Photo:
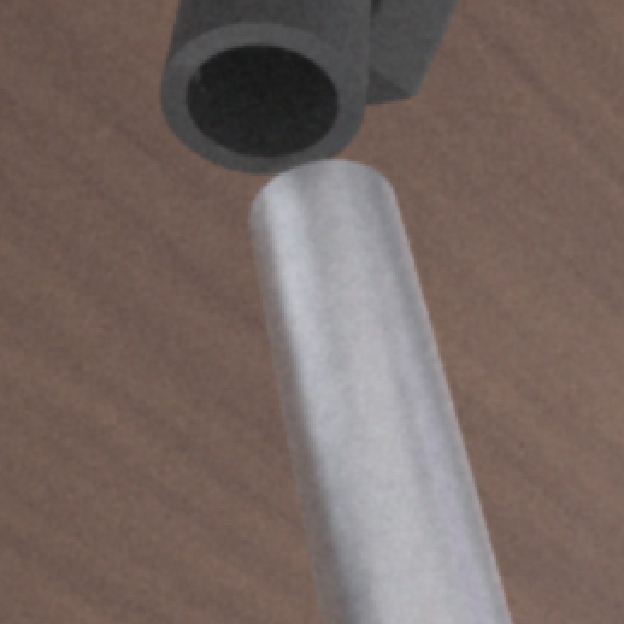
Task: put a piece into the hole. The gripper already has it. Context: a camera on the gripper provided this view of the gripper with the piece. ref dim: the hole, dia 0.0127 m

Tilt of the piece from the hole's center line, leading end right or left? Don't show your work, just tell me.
Left
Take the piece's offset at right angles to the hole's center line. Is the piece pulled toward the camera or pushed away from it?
pushed
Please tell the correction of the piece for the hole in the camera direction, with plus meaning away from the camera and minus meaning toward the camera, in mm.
-6.2 mm
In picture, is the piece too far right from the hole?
Yes
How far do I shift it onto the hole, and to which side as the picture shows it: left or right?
5.6 mm to the left
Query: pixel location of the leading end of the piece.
(319, 202)
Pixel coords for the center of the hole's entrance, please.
(262, 103)
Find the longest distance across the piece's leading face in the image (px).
118 px
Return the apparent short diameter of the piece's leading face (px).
79 px
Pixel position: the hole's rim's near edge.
(266, 44)
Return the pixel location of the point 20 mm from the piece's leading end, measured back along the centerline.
(364, 396)
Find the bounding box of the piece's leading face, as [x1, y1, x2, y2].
[261, 160, 377, 241]
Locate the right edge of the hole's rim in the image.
(338, 110)
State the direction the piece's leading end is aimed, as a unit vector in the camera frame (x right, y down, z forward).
[-0.20, -0.83, 0.51]
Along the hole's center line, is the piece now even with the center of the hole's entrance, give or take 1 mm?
No
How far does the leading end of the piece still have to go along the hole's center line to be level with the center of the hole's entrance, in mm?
4.9 mm
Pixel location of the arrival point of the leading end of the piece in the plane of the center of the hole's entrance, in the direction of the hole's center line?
(322, 161)
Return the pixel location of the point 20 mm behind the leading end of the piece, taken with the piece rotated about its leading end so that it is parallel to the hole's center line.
(306, 398)
